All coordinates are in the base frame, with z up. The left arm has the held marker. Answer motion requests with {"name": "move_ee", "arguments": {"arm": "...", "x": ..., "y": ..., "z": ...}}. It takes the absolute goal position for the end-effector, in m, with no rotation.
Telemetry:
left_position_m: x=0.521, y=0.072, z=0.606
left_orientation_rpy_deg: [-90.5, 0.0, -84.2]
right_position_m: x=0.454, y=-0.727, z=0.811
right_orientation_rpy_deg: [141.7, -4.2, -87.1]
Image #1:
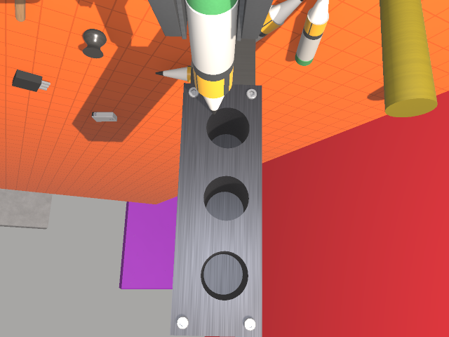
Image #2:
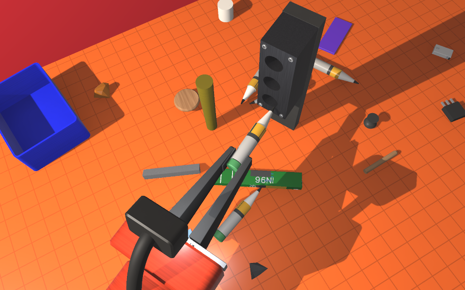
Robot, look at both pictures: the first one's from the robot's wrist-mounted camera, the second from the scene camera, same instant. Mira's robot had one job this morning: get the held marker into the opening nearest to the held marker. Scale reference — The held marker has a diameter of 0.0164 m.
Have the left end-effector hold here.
{"name": "move_ee", "arguments": {"arm": "left", "x": 0.521, "y": 0.072, "z": 0.606}}

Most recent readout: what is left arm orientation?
[-90.5, 0.0, -84.2]
